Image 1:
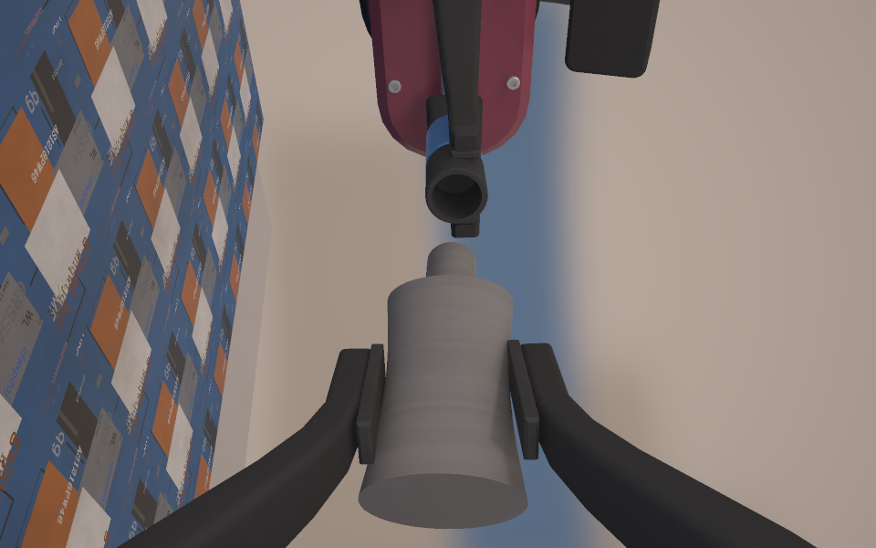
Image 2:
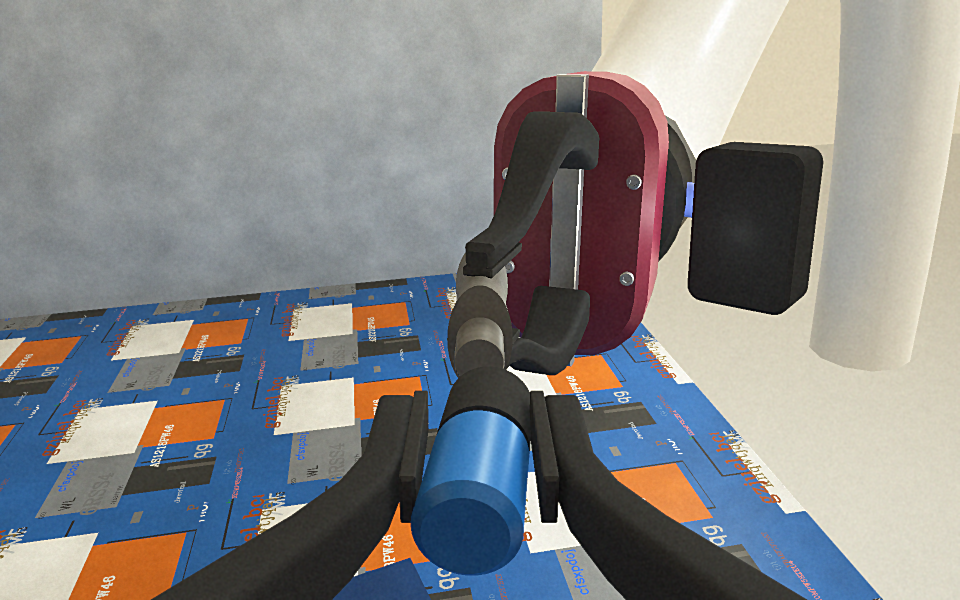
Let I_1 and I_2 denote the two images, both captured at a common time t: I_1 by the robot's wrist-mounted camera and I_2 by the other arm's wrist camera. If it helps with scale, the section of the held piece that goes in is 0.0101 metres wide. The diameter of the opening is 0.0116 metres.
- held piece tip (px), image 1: (451, 260)
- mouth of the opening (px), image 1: (456, 197)
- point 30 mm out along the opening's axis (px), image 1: (461, 269)
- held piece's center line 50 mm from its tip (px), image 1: (443, 467)
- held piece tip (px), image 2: (479, 362)
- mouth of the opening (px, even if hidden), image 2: (490, 404)
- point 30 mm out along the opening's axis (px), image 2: (503, 336)
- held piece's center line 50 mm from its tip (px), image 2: (481, 292)
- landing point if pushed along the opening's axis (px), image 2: (466, 412)
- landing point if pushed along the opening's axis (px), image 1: (449, 213)

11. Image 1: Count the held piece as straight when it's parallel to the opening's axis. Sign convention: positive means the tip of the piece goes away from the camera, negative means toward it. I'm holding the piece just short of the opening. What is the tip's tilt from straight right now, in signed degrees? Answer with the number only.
-5

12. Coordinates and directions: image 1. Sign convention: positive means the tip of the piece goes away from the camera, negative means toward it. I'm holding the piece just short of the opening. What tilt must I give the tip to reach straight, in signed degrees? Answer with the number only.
5

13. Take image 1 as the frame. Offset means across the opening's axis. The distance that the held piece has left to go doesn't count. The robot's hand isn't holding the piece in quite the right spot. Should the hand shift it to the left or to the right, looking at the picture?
It should shift it to the right.

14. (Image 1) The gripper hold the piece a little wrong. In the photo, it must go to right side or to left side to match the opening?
Right side

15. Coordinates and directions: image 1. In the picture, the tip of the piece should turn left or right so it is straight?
left

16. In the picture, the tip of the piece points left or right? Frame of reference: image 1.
right

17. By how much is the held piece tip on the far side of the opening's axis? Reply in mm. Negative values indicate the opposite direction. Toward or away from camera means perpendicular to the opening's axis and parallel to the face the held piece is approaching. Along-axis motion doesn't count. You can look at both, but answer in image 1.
+4

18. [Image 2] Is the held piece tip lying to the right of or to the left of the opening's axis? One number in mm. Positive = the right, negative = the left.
-4

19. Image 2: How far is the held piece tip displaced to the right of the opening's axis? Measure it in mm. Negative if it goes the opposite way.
-4
